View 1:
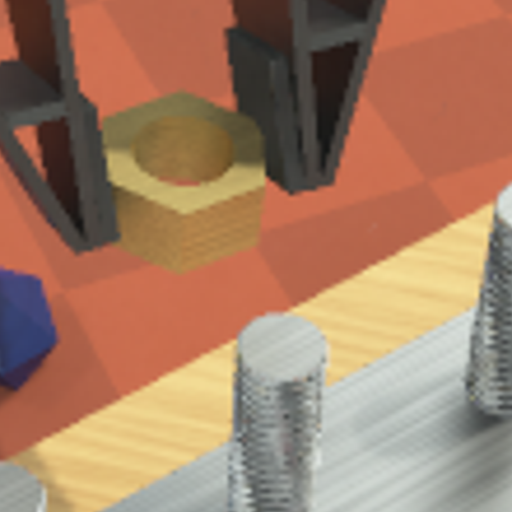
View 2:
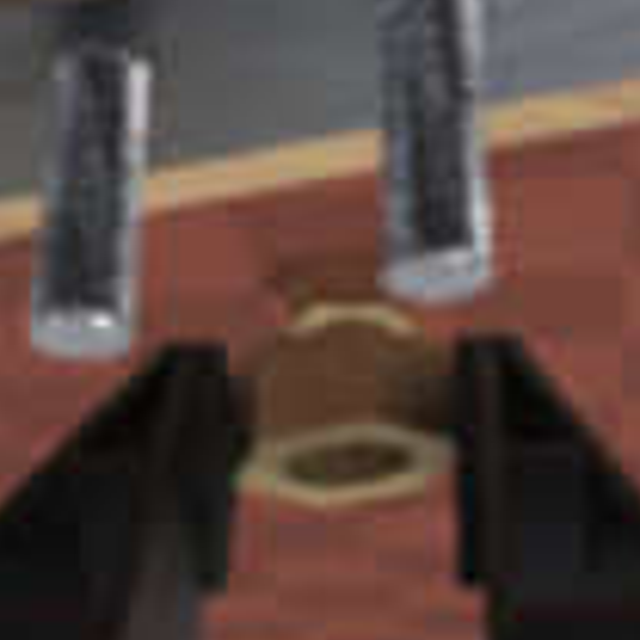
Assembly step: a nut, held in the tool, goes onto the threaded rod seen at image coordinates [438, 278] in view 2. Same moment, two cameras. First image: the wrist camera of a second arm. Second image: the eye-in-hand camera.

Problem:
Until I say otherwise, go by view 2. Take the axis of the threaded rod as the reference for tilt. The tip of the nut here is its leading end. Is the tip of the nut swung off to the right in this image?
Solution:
No.
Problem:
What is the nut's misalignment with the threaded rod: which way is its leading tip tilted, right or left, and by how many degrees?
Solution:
Left, 4 degrees
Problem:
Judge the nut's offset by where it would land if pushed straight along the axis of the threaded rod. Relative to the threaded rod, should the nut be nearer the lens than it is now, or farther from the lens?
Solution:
Farther
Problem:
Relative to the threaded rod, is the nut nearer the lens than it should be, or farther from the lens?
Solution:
Nearer
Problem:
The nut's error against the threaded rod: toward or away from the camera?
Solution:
Toward
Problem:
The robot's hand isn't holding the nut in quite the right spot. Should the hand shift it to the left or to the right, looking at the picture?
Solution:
It should shift it to the right.
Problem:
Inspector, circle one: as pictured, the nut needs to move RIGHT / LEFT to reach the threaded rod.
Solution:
Right
